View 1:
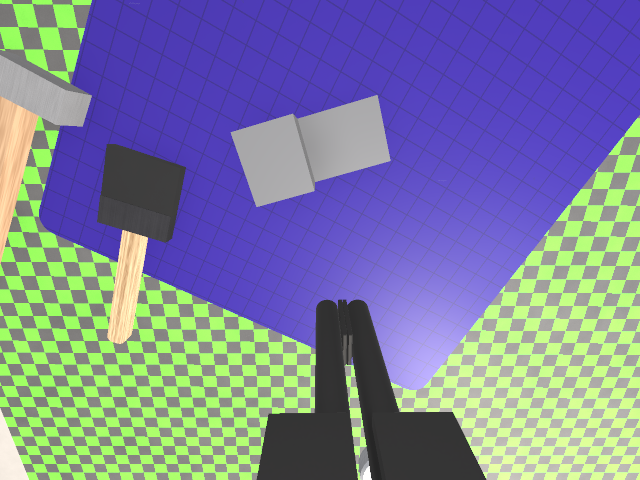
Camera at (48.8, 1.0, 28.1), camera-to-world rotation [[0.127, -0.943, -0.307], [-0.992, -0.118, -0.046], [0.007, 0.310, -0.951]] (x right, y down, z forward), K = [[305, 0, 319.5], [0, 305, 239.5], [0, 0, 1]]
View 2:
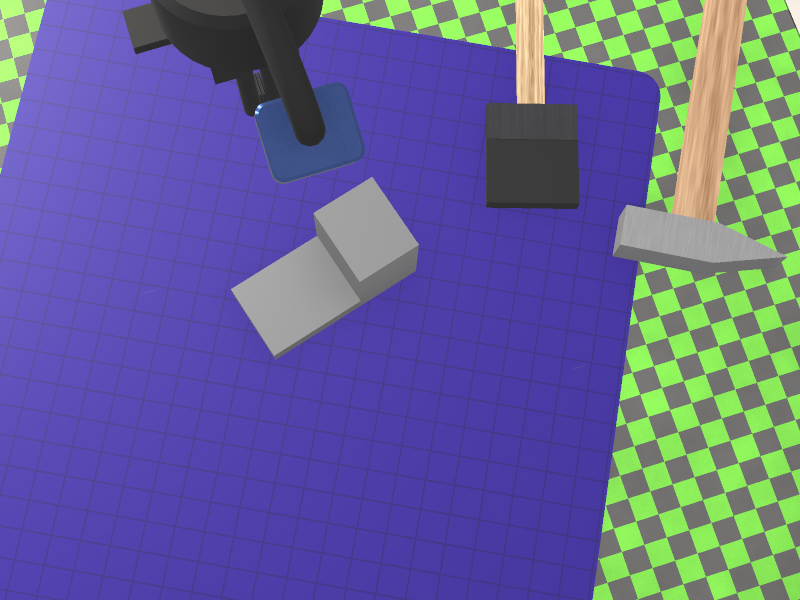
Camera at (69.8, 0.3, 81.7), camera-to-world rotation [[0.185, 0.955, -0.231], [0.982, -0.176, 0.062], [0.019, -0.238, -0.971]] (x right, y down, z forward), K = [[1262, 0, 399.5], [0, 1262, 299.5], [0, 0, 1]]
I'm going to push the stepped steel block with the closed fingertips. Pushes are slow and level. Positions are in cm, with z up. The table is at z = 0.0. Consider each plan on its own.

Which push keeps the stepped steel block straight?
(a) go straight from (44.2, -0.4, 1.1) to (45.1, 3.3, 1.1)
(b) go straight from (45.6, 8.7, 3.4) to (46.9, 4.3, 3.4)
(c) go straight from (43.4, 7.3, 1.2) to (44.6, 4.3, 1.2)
(b)
